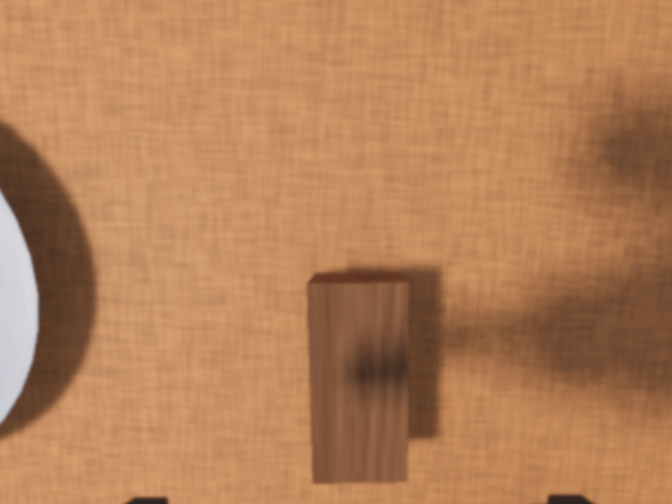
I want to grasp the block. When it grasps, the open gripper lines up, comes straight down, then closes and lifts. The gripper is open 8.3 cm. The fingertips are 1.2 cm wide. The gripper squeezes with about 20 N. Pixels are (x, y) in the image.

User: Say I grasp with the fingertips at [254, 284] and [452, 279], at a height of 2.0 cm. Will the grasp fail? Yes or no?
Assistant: No
